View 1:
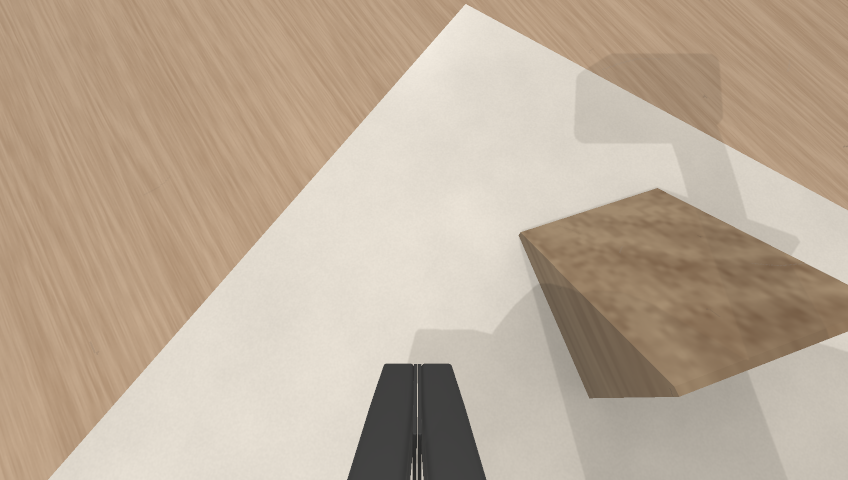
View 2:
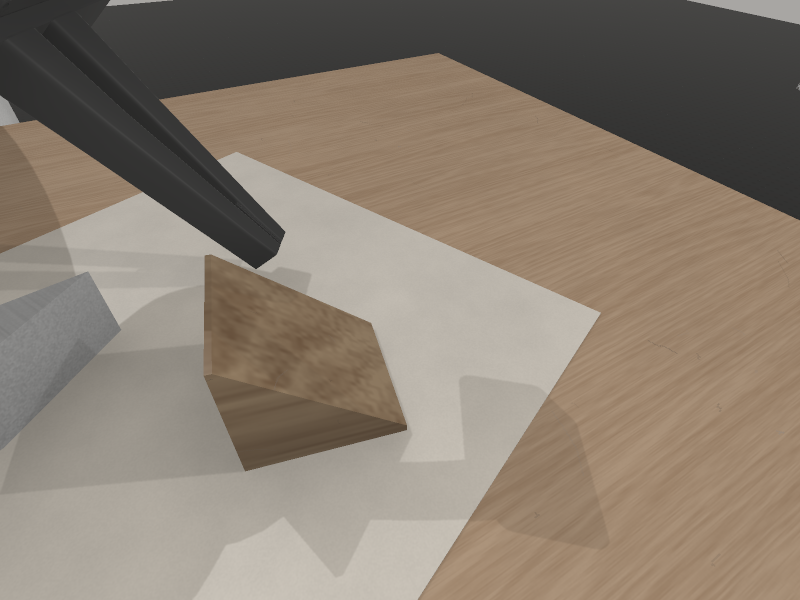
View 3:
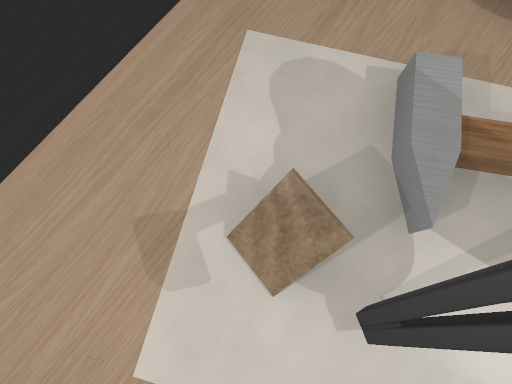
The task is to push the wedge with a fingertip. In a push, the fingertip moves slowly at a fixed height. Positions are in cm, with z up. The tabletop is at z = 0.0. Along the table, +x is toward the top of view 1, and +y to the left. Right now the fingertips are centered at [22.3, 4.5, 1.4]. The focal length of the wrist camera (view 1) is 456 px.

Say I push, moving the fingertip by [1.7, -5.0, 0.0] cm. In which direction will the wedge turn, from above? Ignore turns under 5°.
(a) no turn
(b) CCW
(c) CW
a

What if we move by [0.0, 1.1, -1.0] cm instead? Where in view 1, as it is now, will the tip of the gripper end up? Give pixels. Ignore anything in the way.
[381, 387]

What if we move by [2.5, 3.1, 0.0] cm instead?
[309, 296]
